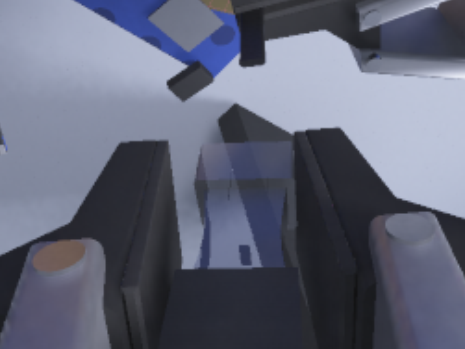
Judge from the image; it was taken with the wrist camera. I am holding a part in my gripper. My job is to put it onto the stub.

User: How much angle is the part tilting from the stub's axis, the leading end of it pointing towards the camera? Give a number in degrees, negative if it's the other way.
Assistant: -9
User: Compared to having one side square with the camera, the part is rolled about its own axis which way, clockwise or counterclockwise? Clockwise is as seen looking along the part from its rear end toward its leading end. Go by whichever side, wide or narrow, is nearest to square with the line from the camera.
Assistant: Counterclockwise
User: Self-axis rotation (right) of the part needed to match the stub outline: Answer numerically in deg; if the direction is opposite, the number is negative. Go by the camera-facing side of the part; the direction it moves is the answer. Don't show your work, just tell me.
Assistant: -4
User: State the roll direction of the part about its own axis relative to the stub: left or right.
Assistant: Right
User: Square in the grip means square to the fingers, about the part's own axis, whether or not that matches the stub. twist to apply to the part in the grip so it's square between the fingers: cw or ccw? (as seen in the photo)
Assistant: cw
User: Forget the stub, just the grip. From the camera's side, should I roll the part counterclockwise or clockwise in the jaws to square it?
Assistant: clockwise
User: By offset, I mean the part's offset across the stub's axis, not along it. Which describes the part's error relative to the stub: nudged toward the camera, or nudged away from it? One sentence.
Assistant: It's nudged toward the camera.
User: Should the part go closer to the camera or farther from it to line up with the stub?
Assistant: Farther
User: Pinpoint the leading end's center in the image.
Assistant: [249, 167]
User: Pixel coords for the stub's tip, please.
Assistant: [252, 63]
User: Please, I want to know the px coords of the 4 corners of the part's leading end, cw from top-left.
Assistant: [200, 142], [294, 139], [296, 190], [209, 192]
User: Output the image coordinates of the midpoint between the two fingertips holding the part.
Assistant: [235, 197]
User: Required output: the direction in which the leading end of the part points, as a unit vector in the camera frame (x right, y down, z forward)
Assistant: [0.03, -0.62, 0.79]
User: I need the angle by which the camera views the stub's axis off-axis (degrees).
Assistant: 42
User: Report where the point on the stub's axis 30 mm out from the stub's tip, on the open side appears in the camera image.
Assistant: [253, 179]
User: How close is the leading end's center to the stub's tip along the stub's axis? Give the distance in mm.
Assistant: 30.6 mm
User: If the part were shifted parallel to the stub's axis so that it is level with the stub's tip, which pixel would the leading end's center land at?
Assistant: [249, 47]
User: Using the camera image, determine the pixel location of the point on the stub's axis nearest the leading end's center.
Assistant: [253, 182]
